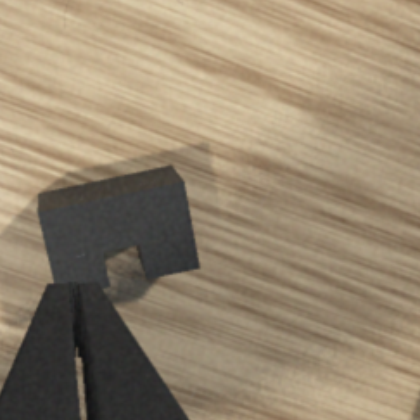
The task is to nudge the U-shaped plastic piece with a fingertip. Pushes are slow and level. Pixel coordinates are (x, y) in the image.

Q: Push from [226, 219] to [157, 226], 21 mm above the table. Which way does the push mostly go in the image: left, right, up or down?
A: left

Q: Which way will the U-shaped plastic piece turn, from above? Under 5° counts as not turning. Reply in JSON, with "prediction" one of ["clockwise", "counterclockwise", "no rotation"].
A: {"prediction": "no rotation"}
